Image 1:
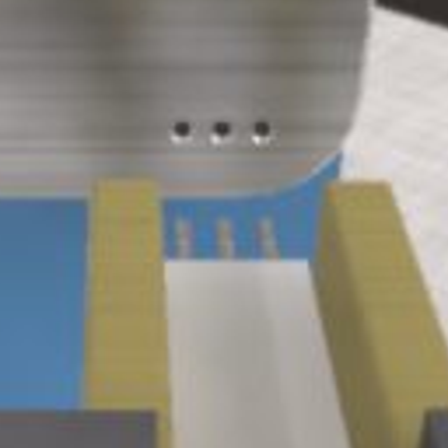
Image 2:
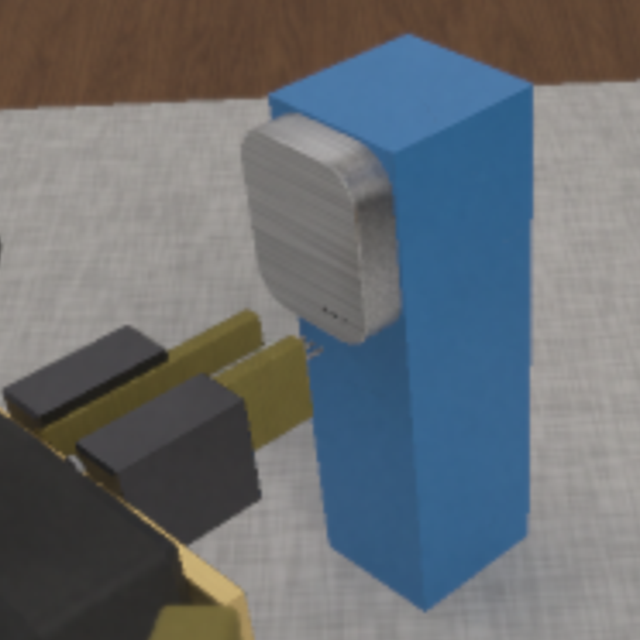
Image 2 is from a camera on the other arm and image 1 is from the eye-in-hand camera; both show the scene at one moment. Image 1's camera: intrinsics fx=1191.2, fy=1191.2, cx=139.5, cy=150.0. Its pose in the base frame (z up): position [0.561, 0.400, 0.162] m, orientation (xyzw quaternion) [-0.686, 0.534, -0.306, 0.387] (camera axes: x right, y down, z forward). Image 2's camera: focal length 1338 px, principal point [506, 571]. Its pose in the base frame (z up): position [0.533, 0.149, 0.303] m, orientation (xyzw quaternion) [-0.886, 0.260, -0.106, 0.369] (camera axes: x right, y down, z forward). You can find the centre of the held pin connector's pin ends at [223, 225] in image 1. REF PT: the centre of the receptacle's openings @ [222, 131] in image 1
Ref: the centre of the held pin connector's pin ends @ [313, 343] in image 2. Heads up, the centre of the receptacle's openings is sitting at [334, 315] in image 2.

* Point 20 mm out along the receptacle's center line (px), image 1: [242, 268]
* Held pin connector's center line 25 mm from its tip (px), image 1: [251, 440]
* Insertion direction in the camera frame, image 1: [-0.01, -0.51, 0.86]
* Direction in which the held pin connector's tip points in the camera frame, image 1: [-0.01, -0.51, 0.86]
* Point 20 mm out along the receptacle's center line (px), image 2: [273, 349]
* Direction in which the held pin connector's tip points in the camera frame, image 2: [0.68, -0.52, 0.52]
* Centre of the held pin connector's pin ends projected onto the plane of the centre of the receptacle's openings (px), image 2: [335, 330]
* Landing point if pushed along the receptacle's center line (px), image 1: [217, 177]

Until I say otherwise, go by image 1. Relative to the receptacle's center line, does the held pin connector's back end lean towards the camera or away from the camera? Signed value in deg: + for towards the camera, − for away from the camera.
0

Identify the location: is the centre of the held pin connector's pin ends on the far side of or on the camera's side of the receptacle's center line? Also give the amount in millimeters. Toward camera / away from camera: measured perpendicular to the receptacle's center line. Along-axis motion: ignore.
Far side, 4.6 mm

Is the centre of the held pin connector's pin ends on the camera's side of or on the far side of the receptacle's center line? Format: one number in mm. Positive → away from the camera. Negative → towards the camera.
4.6

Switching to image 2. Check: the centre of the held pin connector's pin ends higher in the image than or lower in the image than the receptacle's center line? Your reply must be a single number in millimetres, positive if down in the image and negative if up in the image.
3.4

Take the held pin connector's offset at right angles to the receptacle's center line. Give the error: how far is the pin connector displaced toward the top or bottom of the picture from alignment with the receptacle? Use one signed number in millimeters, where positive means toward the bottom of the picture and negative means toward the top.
+3.4 mm

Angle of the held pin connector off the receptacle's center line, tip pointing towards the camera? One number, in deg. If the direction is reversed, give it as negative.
0
